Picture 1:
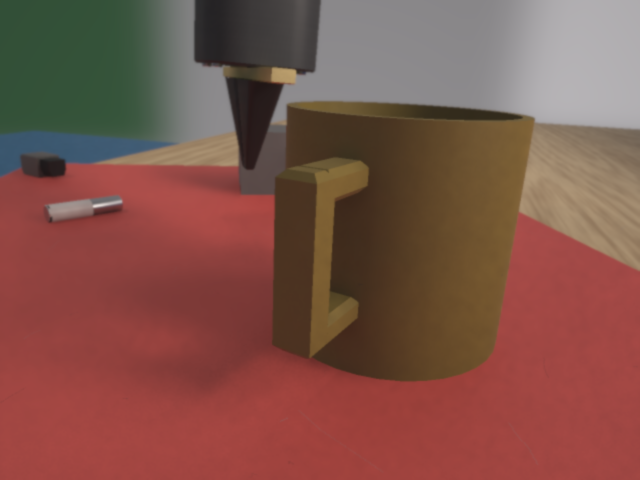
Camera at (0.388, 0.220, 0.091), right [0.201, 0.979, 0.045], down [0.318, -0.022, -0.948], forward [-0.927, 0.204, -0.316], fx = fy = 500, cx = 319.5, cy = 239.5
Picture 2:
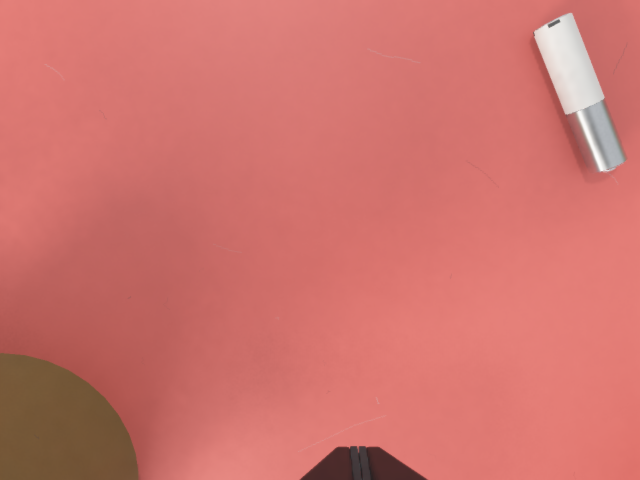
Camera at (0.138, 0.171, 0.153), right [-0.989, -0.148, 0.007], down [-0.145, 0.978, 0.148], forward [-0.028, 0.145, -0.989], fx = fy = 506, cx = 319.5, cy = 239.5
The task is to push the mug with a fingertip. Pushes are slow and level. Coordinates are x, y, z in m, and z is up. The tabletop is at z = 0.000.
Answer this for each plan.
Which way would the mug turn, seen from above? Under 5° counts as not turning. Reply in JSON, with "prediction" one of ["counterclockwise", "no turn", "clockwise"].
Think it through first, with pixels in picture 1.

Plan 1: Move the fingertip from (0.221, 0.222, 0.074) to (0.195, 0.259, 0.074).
Center of mass: (387, 243)
Path: (221, 123) to (317, 118)
Looking along the push, its line passes 0.038 m left of the center of mass.
Pushing on the left turns it clockwise.
Answer: {"prediction": "clockwise"}
